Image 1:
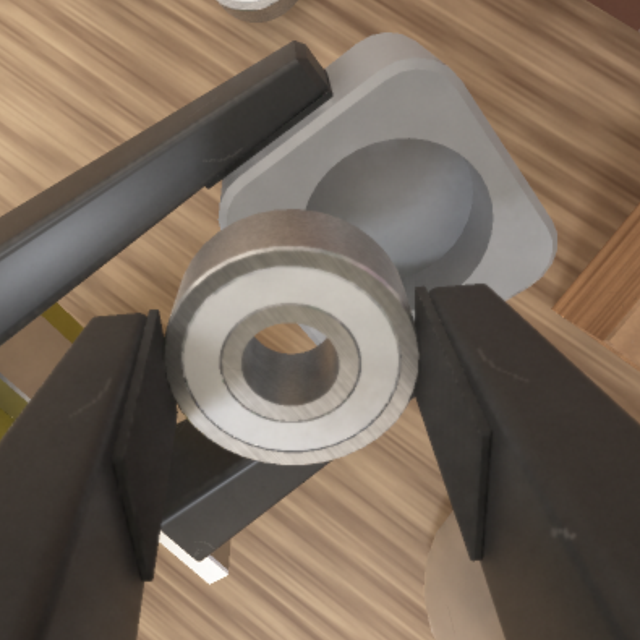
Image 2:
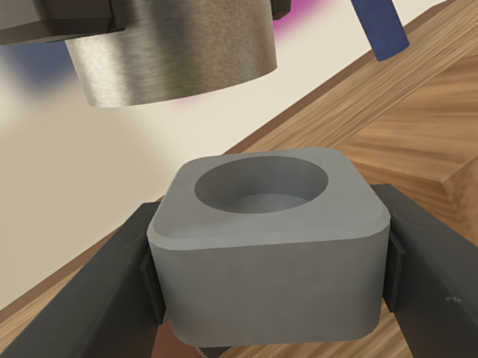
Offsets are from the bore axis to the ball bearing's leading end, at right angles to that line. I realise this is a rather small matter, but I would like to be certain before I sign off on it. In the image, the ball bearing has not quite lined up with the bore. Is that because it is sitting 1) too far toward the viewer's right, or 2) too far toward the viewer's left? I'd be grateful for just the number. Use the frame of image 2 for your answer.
2

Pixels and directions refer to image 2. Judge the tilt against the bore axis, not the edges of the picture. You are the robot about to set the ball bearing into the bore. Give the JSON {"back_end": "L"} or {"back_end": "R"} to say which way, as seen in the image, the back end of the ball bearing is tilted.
{"back_end": "L"}

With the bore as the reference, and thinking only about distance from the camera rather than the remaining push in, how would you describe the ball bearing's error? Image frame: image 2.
Closer to the camera than the target

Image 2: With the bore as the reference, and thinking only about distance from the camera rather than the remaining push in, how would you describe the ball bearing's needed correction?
Further from the camera

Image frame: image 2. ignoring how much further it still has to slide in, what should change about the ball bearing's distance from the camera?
make it farther
